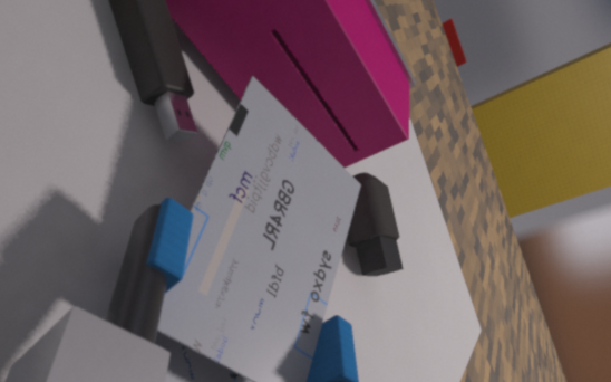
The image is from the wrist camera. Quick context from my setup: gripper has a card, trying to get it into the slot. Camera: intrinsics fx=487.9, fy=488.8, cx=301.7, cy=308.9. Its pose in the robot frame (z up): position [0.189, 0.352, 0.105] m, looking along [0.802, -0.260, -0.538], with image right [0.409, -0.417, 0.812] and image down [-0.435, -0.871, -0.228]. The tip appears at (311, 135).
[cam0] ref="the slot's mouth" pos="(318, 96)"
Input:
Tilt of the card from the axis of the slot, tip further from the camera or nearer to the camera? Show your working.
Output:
If it were straight, the card would be seen about 38° from end-on
It's seen about 46° from end-on
Its tail end leans 46 - 38 = 8° further from the camera, so its tip points nearer to the camera
Answer: Nearer
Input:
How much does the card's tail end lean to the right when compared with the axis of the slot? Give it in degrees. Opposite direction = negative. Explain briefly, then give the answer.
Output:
Tip at (311, 135)
50 mm back along its center line: (267, 256)
If it were straight, that would be at (291, 248)
The difference has a component of 22.1 px to the left
At about 3.45 px/mm, that's 22.1 / 3.45 = 6.4 mm
Its tail end leans asin(6.4 / 50) = 7° that way, so its tip points to the right
Answer: -7
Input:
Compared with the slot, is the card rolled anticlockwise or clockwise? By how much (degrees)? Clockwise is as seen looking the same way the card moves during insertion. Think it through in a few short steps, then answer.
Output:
Across its tip, its midline runs from (255, 79) to (357, 182)
Matched to the slot, that would run from (264, 74) to (349, 185)
So it's rolled about 9° anticlockwise
Answer: 9 degrees anticlockwise
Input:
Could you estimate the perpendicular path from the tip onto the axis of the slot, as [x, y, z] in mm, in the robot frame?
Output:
[0.1, -0.2, 0.2]
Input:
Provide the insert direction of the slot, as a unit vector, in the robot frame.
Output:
[0.84, 0.54, 0.00]
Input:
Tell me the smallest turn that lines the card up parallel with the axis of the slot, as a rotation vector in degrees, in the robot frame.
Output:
[-6, 9, -1]
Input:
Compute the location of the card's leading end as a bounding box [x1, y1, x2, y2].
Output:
[254, 78, 358, 182]
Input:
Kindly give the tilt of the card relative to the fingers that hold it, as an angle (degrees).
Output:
22
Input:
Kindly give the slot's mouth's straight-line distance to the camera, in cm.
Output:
19.4 cm
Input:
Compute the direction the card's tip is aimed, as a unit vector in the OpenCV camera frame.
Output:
[0.26, -0.87, 0.42]
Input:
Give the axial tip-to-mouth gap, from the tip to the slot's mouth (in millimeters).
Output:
22.2
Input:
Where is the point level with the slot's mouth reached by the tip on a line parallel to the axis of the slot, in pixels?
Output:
(317, 96)
